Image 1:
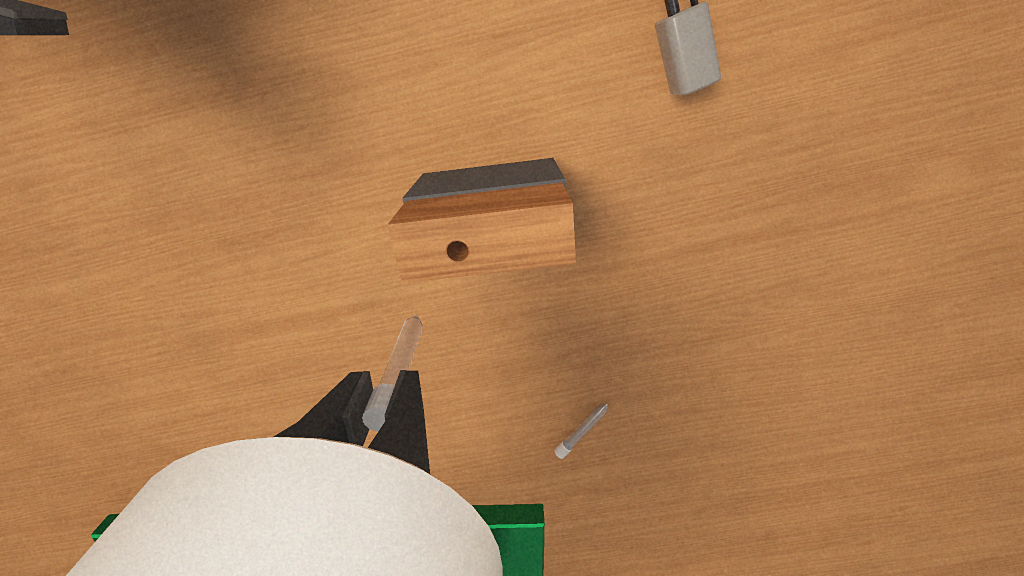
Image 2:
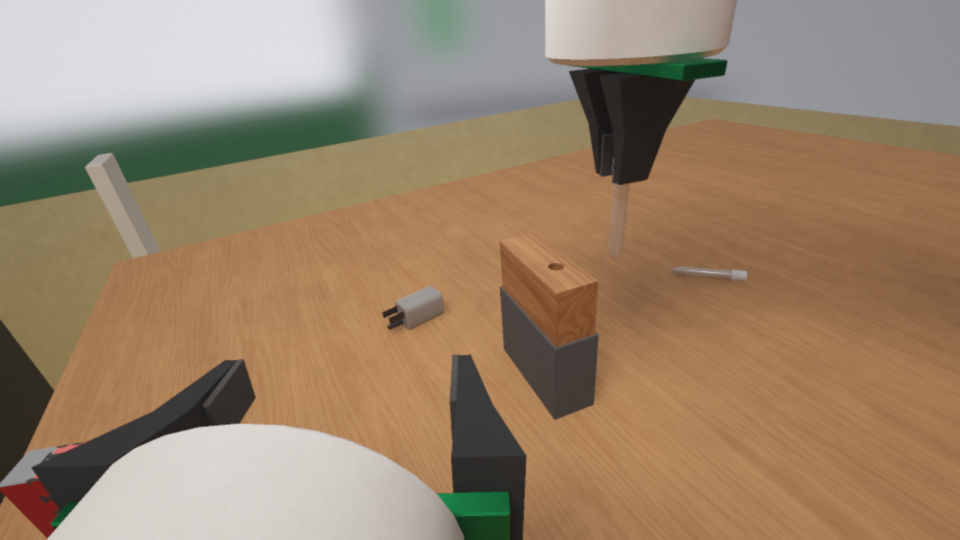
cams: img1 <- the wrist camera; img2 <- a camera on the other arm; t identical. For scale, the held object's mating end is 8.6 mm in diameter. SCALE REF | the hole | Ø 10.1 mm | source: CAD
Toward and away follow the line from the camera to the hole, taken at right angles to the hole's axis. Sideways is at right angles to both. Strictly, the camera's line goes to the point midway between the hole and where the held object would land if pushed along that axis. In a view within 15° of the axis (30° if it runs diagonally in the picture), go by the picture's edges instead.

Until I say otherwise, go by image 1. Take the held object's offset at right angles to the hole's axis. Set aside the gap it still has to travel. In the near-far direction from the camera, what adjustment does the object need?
Move it nearer the camera.

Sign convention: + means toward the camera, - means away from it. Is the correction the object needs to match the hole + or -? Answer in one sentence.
The correction is +.

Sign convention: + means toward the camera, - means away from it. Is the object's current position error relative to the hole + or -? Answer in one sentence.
The error is -.

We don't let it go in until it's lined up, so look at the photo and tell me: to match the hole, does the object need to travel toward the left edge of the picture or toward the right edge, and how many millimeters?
Toward the right edge, 8.5 mm
